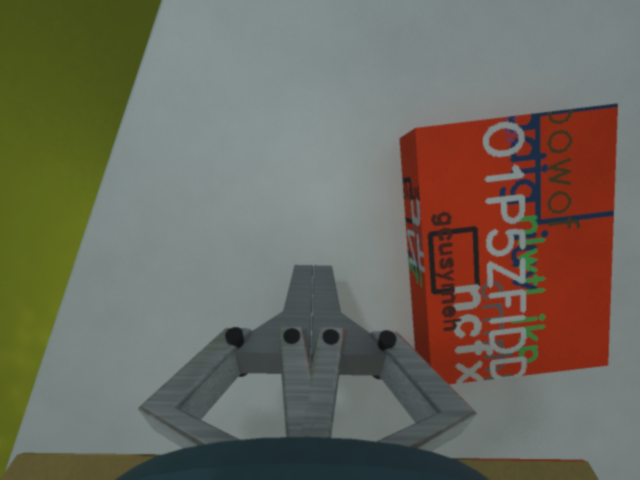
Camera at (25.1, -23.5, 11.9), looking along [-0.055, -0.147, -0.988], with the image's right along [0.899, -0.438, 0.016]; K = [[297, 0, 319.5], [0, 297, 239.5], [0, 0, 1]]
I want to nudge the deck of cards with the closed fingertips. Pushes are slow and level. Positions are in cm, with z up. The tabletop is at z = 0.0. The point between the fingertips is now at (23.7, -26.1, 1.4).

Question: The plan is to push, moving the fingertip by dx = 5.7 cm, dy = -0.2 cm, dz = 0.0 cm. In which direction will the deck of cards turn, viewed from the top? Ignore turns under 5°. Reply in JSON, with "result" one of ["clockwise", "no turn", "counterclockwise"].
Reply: {"result": "clockwise"}

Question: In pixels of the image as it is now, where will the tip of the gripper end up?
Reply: (460, 210)

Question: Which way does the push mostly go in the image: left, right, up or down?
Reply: right

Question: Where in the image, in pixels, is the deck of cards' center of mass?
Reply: (502, 249)

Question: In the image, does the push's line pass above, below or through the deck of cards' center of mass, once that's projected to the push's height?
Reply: Above it
